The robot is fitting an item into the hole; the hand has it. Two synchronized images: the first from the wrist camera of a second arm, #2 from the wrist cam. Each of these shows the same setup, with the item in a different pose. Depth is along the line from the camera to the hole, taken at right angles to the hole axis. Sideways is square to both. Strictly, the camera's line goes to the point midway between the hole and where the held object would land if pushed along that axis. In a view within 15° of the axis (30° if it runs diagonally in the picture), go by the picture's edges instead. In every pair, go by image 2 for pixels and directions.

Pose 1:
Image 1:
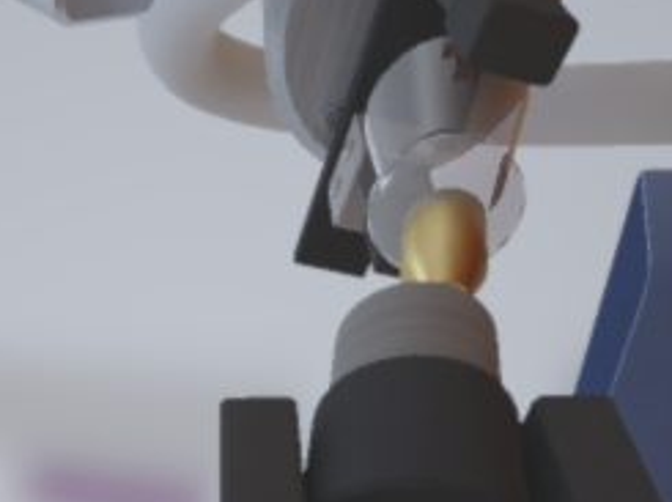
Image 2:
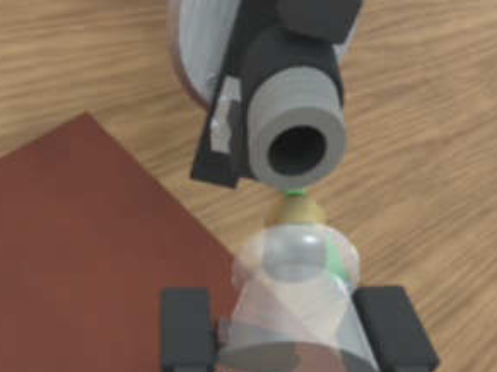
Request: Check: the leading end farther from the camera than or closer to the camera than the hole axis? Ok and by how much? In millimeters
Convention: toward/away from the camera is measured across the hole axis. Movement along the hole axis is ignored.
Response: Farther, 3.8 mm
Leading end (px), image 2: (295, 205)
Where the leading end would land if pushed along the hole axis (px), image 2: (290, 168)
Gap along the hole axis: 12.0 mm

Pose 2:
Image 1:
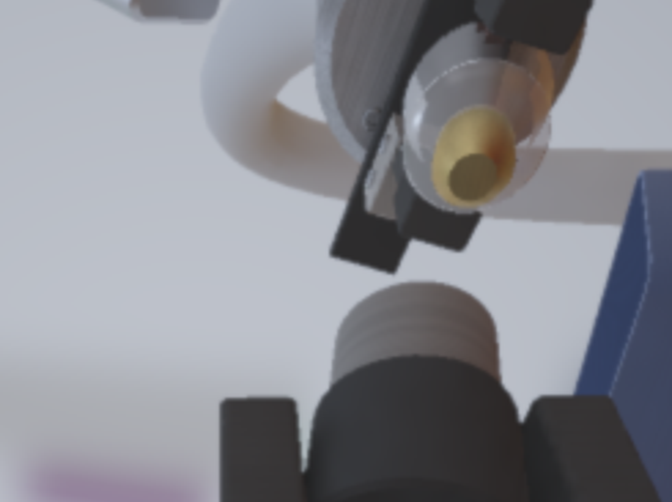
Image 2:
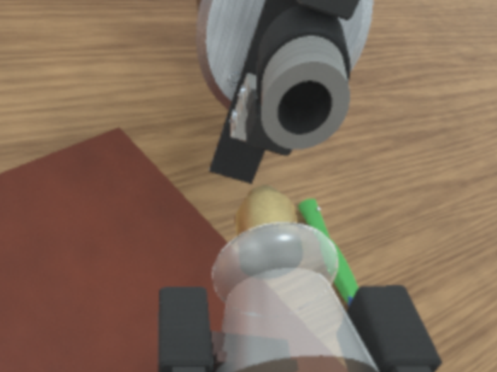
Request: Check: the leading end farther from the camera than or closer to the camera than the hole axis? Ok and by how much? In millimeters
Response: Farther, 2.3 mm
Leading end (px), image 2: (261, 197)
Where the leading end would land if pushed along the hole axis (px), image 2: (263, 125)
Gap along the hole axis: 30.2 mm
